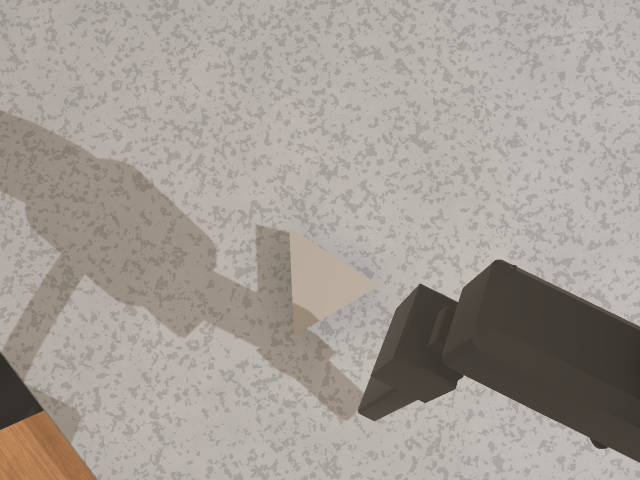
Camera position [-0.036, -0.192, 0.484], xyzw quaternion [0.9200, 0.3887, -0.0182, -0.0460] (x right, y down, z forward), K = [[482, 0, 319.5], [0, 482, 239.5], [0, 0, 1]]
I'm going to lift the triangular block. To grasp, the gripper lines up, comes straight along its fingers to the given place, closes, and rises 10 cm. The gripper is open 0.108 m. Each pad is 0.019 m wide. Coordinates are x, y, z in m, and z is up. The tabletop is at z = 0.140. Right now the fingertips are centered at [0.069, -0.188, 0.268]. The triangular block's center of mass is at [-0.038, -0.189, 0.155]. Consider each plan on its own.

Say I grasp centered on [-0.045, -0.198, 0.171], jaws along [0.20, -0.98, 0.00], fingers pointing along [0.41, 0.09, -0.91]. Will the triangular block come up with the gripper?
No.

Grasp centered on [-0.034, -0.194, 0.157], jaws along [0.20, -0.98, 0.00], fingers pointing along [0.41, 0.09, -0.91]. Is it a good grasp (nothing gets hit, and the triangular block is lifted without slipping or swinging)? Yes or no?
Yes
